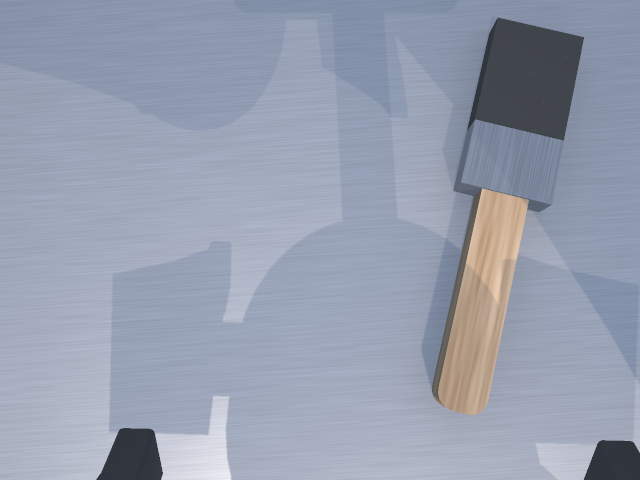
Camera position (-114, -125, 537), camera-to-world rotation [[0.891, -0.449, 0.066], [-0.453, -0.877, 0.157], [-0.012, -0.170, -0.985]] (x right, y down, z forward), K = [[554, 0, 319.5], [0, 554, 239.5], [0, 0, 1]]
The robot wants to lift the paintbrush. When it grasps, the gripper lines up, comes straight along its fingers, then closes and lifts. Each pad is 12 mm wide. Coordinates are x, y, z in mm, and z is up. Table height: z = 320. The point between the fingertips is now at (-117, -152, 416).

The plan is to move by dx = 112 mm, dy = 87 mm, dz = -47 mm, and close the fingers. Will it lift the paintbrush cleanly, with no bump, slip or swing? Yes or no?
No
